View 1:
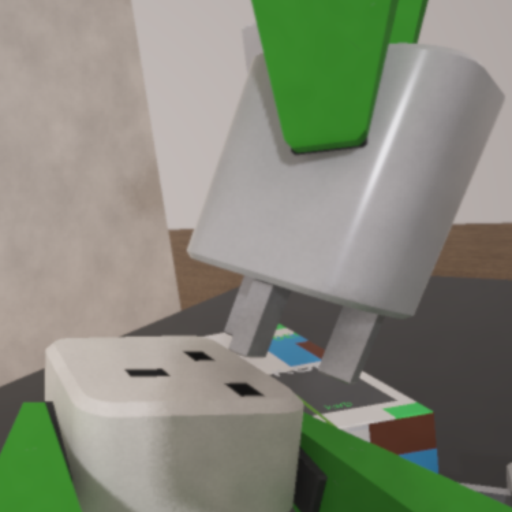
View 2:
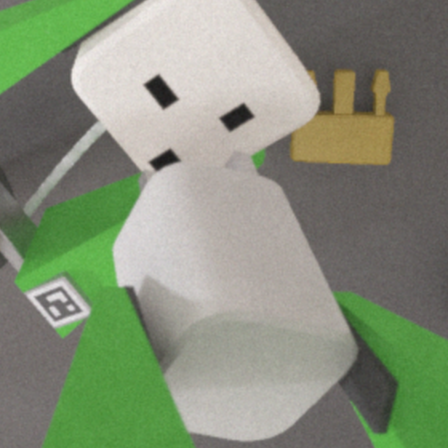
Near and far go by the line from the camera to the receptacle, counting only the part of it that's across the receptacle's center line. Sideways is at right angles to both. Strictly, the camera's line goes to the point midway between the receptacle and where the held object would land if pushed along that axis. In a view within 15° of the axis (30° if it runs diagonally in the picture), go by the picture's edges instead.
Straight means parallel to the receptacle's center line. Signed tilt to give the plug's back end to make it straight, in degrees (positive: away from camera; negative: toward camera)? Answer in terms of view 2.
-14°

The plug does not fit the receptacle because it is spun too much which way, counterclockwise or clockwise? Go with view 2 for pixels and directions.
counterclockwise

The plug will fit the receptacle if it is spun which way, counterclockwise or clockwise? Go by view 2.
clockwise

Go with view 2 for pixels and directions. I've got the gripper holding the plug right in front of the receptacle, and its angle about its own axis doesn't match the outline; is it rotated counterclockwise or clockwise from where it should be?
It's rotated 32° counterclockwise from where it should be.

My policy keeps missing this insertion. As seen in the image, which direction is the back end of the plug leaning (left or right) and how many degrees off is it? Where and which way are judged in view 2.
Right, 8 degrees

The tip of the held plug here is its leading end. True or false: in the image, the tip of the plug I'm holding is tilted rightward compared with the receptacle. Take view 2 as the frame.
False

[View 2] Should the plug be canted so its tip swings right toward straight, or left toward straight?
Right

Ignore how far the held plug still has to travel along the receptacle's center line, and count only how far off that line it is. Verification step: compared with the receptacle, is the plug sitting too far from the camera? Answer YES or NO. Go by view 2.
YES

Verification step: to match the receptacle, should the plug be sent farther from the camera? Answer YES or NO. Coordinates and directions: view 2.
NO
